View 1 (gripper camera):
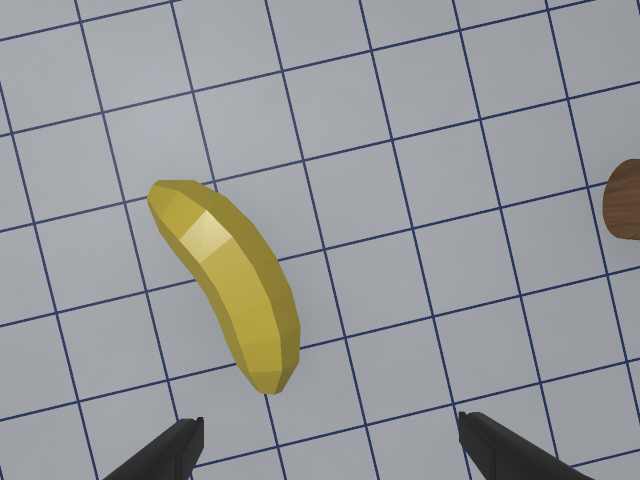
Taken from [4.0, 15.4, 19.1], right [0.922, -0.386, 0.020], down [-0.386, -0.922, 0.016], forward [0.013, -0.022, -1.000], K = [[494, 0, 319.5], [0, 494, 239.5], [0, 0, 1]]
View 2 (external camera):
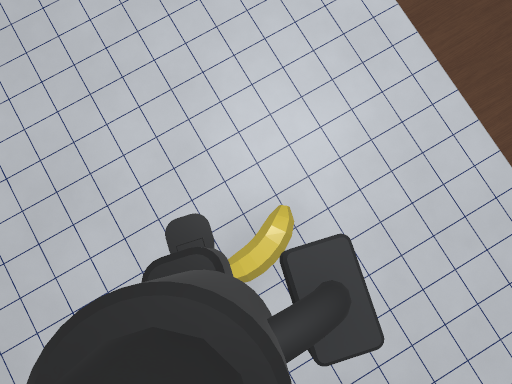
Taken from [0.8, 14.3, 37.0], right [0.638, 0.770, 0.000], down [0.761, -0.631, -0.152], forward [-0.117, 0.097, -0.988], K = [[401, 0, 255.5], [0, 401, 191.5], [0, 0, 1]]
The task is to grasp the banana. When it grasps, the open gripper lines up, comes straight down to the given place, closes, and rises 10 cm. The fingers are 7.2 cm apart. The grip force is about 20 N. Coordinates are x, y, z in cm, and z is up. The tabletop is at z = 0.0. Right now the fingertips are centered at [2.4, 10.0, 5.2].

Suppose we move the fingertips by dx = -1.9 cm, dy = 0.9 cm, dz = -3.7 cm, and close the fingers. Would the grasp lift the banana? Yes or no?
No
